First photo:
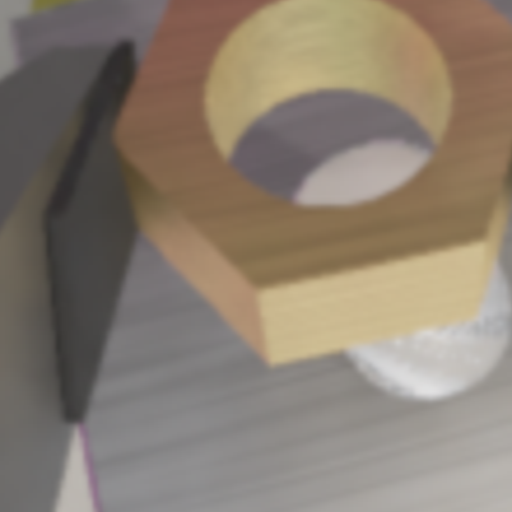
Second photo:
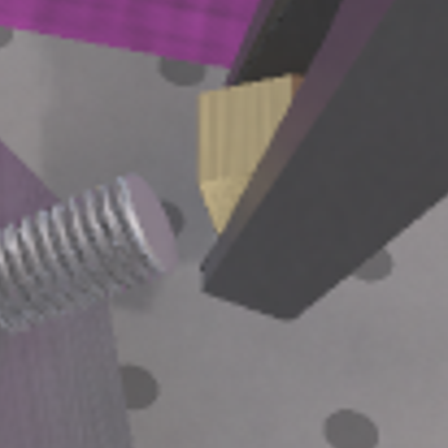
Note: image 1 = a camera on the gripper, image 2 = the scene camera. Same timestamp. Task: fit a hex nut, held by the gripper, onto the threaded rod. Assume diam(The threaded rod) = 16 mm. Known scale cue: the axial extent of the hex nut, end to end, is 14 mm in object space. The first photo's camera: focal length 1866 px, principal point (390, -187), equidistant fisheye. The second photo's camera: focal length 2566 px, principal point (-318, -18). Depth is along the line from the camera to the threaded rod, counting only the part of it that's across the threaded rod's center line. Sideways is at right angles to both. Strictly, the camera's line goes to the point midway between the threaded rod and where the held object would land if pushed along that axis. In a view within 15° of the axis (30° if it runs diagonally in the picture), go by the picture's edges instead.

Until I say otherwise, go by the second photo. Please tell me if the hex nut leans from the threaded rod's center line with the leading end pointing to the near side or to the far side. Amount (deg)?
4 degrees to the far side
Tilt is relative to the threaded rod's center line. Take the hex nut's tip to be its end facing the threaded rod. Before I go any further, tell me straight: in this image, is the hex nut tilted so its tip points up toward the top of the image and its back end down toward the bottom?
Yes
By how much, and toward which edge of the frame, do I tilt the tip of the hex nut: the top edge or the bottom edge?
11° toward the bottom edge
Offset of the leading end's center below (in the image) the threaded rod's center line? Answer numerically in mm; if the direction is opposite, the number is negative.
-0.9
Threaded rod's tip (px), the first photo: (377, 231)
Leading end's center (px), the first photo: (334, 185)
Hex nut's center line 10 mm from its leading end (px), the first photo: (329, 121)
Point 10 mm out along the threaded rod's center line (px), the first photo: (352, 189)
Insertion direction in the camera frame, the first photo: [0.18, 0.51, 0.84]
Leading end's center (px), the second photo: (231, 184)
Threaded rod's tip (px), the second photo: (153, 222)
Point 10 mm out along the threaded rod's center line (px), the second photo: (217, 197)
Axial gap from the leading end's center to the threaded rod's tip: 12.6 mm
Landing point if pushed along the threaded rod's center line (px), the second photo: (151, 216)
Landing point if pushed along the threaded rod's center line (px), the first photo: (366, 237)
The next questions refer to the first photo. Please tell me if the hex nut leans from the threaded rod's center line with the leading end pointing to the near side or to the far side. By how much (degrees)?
1 degree to the near side
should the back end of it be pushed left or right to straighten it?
left
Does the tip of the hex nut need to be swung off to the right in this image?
Yes.
